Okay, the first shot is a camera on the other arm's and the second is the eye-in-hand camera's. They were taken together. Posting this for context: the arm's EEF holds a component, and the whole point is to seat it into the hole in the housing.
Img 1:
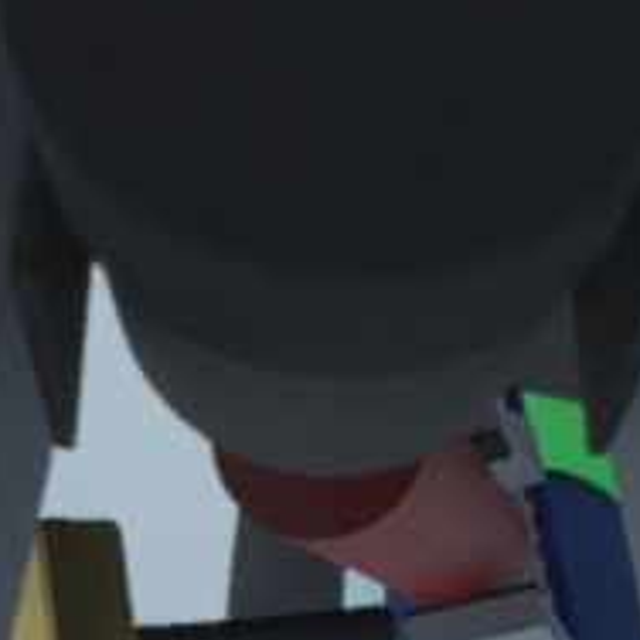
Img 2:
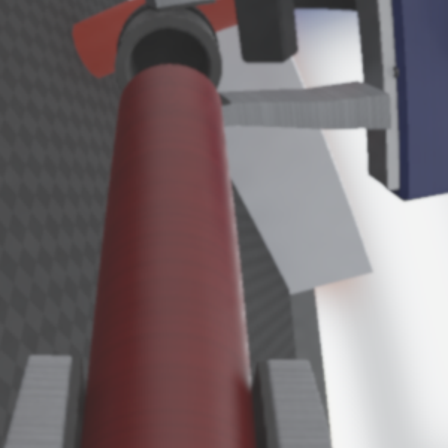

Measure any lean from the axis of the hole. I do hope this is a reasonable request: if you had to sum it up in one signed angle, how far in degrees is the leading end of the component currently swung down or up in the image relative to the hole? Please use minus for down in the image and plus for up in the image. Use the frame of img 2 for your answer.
+15°
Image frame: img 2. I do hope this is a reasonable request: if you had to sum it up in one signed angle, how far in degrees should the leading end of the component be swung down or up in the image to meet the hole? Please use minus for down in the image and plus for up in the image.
-15°
